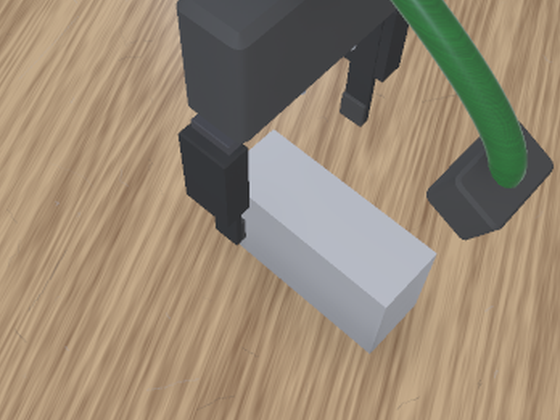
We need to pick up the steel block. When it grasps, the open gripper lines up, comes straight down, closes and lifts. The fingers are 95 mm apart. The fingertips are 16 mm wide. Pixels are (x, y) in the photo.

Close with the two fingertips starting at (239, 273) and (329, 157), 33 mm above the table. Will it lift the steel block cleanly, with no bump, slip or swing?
No
